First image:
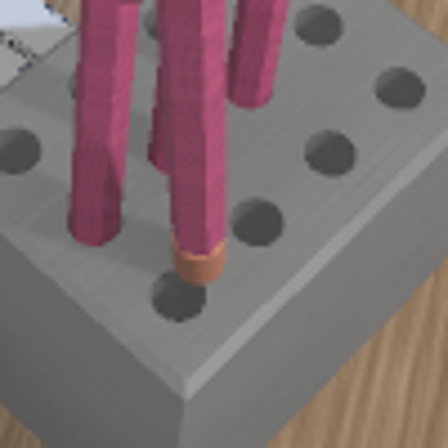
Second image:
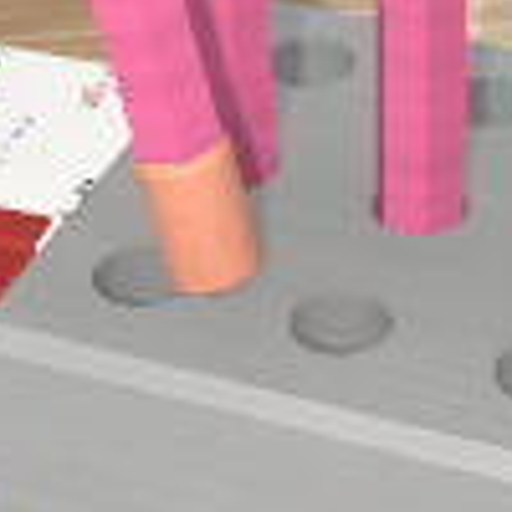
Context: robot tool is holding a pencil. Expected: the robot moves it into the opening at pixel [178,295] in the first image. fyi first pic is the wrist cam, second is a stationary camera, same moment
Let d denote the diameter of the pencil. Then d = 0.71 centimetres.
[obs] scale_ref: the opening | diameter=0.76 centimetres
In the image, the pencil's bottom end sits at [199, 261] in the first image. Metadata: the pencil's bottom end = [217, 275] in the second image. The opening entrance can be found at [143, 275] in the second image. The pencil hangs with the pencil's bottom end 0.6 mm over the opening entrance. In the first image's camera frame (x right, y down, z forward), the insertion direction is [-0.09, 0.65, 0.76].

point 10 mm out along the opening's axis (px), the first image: [183, 258]
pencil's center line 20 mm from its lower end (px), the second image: [151, 47]
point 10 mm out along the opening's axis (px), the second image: [138, 163]
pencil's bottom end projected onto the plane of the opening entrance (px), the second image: [218, 282]
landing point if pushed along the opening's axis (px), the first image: [199, 263]
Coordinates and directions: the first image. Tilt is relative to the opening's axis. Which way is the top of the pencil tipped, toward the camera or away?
toward
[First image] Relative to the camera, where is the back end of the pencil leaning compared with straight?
Toward the camera
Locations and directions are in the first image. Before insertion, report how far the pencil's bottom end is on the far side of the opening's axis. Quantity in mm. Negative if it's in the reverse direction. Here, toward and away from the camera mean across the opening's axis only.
5
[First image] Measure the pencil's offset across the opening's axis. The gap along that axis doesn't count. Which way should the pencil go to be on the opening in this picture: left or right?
left
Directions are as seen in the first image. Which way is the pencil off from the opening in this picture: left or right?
right
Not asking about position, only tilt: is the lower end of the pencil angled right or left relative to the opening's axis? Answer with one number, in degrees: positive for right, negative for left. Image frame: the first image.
4
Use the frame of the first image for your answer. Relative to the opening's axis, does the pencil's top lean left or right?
left
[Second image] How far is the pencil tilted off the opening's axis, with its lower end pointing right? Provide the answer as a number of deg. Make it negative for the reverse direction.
12
